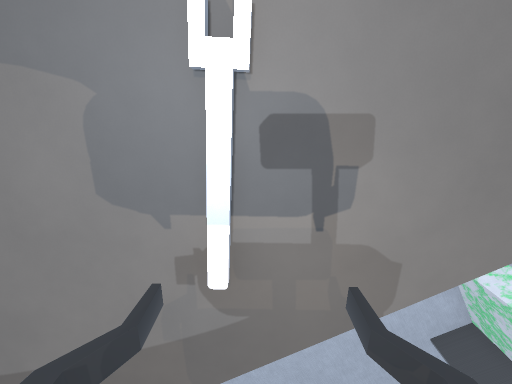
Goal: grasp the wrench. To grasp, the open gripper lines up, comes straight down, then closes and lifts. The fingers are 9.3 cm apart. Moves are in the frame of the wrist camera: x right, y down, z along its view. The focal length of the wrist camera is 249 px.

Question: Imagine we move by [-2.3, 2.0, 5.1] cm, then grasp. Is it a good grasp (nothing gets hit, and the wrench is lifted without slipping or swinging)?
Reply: No
